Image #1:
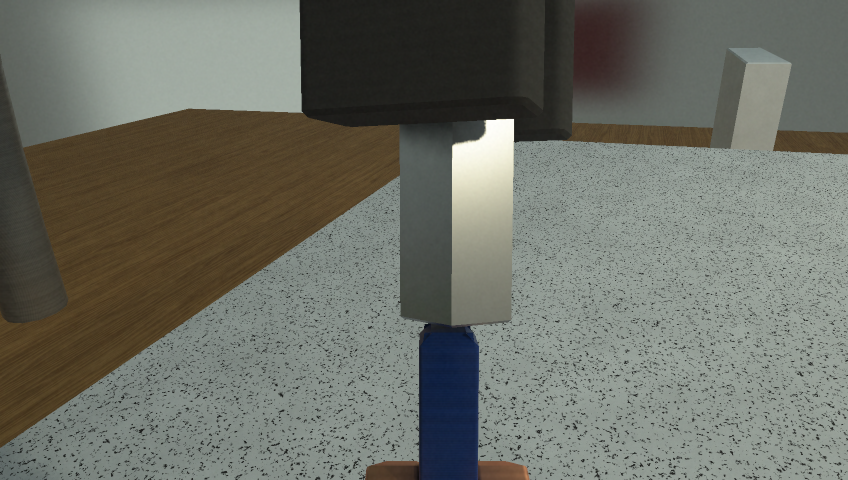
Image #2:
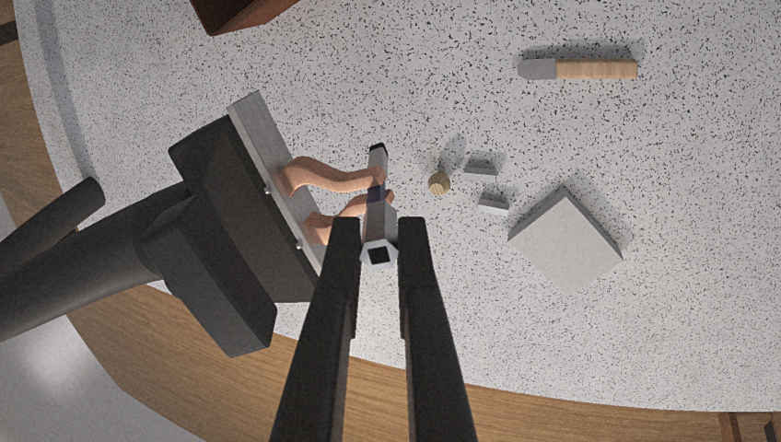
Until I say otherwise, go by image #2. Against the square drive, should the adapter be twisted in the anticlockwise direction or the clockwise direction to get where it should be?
anticlockwise

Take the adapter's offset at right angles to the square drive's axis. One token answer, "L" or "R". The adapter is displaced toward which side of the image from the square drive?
R
